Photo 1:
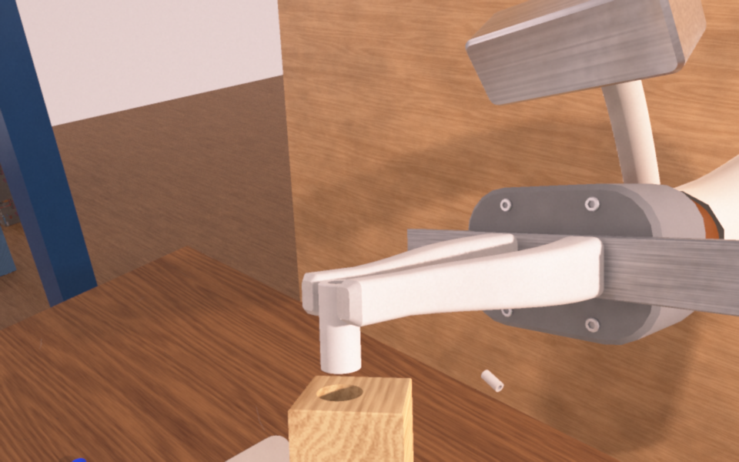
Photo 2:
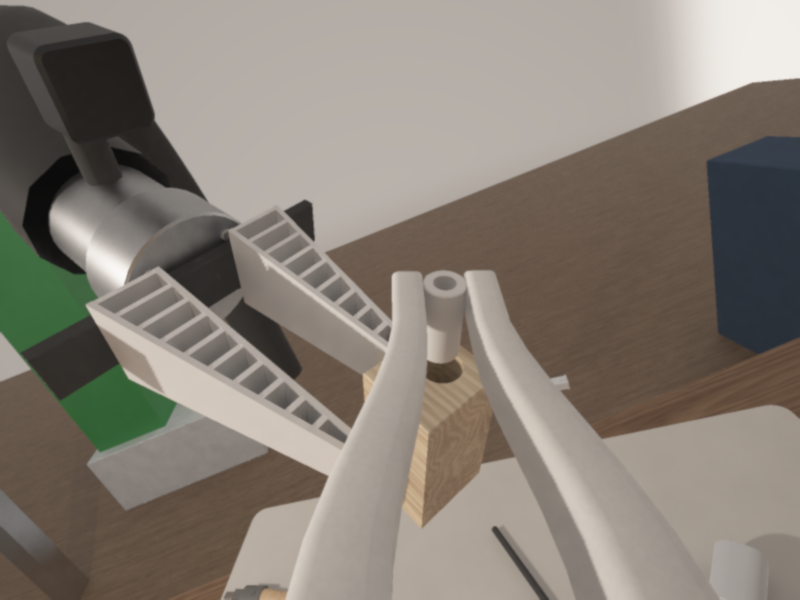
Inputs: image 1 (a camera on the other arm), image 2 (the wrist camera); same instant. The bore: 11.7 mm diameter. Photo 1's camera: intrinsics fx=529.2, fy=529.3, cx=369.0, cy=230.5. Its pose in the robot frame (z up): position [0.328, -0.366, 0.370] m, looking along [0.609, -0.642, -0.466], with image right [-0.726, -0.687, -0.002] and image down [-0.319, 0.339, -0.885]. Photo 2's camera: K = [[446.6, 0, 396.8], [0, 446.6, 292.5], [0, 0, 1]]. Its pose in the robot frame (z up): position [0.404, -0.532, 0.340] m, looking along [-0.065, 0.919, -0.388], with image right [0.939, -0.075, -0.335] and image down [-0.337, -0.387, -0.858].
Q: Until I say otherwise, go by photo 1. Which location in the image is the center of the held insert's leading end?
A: (340, 367)
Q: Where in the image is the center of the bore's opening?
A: (339, 392)
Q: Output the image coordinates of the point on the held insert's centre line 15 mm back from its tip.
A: (339, 307)
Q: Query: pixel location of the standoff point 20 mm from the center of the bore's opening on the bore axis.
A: (337, 313)
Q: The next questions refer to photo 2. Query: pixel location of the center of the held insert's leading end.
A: (439, 348)
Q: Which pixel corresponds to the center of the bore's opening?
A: (441, 366)
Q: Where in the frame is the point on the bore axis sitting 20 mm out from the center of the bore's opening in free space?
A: (446, 309)
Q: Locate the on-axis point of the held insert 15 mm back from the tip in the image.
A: (443, 303)
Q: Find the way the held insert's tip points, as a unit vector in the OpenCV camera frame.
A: [0.00, 0.77, 0.63]
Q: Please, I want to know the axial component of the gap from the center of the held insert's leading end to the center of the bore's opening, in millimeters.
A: 6.6 mm
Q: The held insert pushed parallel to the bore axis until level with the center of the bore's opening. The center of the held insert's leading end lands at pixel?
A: (437, 366)
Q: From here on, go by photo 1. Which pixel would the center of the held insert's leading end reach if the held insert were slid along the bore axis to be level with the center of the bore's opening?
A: (341, 393)
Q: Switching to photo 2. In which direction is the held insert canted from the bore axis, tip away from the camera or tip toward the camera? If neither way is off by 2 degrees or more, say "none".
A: none
